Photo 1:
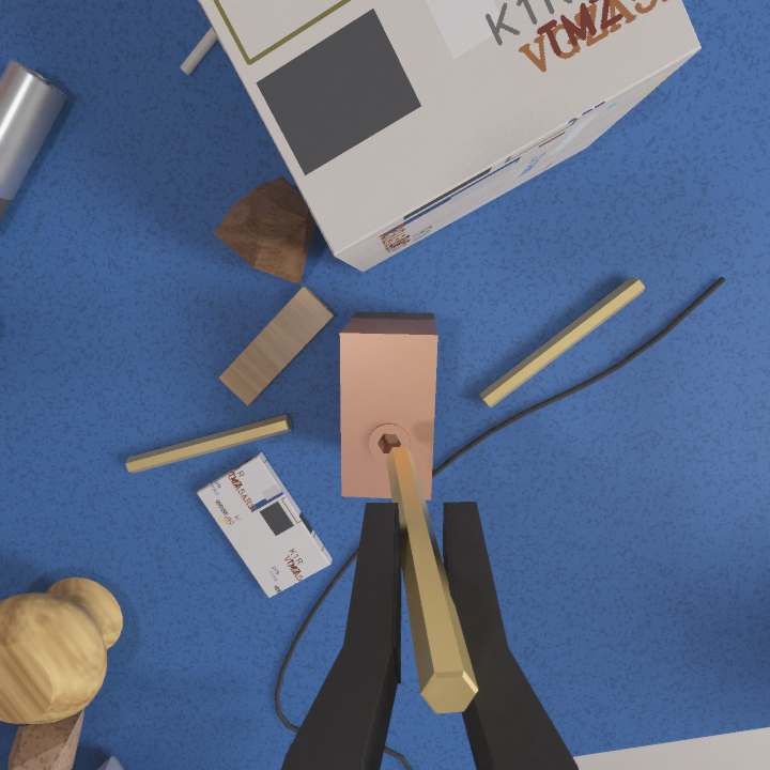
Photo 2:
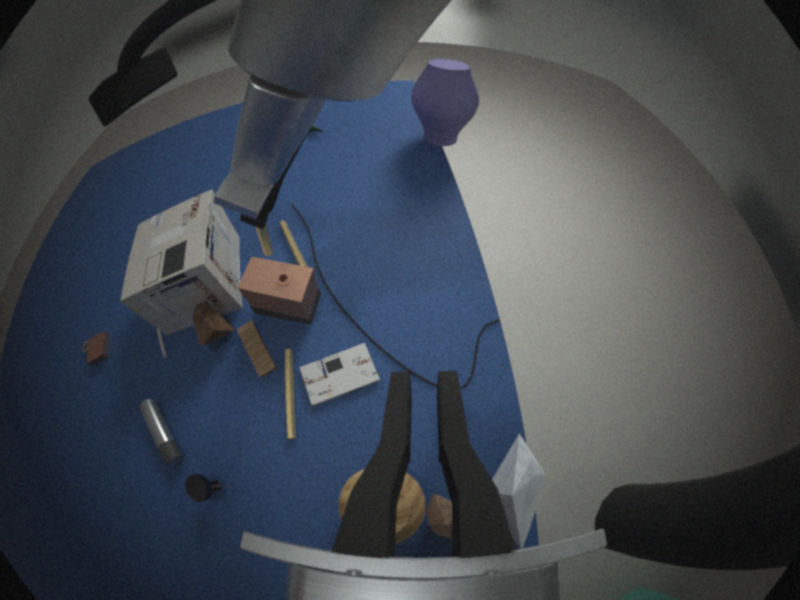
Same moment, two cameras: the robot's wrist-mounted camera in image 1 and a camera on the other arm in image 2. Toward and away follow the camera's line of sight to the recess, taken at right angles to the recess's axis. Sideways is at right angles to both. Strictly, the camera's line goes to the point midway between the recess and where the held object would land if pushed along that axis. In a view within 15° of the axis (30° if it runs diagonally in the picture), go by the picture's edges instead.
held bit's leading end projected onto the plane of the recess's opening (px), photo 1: x=401, y=424
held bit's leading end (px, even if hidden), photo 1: x=399, y=457
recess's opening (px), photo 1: x=389, y=443
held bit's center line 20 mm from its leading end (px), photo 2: x=263, y=234
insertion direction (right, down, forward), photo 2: [-0.12, 0.46, 0.88]
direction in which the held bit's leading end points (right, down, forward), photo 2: [-0.12, 0.55, 0.82]
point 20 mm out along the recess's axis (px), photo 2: x=277, y=264
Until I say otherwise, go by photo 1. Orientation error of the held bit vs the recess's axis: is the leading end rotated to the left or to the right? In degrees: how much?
left, 6°
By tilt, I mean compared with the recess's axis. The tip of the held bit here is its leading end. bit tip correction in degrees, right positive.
6
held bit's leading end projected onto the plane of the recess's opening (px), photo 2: x=277, y=272
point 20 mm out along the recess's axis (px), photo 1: x=386, y=468
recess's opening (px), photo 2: x=283, y=277
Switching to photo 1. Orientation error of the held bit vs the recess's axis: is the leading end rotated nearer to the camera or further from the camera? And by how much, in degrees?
further, 1°
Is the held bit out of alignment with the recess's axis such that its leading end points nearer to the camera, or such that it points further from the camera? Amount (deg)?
further, 1°
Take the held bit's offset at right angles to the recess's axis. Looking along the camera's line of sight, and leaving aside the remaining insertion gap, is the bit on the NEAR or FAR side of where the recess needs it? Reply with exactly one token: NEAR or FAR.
NEAR
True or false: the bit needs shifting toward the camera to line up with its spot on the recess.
False
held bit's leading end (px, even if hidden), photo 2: x=269, y=253
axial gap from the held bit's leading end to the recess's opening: 28.2 mm
